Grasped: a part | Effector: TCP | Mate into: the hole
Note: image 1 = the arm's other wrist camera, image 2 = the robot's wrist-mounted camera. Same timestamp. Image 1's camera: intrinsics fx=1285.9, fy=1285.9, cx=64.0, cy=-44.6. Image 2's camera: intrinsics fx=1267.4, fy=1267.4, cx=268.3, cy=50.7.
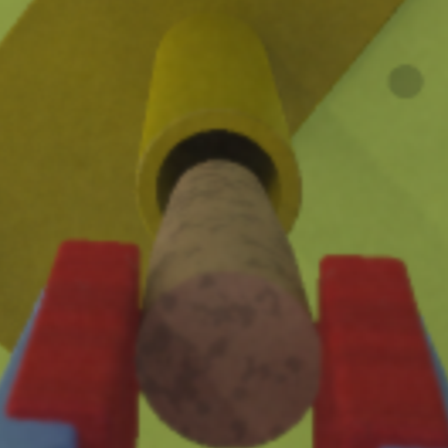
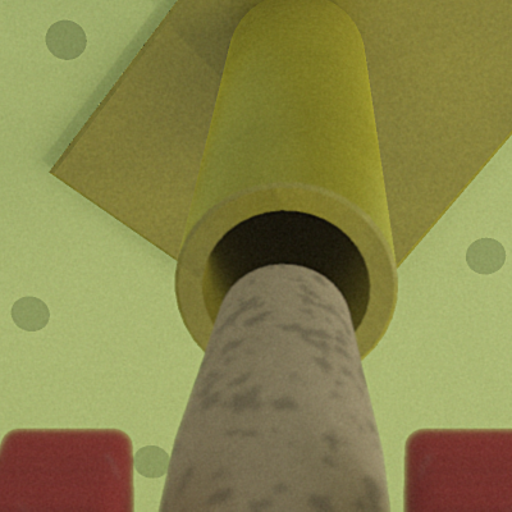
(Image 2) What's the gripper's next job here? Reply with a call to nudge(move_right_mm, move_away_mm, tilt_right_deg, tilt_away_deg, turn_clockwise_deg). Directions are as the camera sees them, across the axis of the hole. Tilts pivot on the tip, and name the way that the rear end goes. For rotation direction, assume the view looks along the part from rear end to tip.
nudge(0.0, 0.0, 0, 0, 0)
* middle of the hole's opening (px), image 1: (218, 190)
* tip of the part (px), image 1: (219, 208)
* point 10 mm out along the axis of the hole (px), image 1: (219, 215)
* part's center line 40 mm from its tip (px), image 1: (227, 350)
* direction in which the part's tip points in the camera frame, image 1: [0.10, -0.11, 0.99]
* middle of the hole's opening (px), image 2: (286, 288)
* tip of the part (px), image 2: (284, 325)
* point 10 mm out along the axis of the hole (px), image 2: (283, 342)
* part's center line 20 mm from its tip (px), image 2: (277, 459)
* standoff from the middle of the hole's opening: 0.0071 m
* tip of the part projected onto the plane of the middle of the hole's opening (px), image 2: (286, 288)
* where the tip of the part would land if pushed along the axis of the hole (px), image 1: (218, 190)
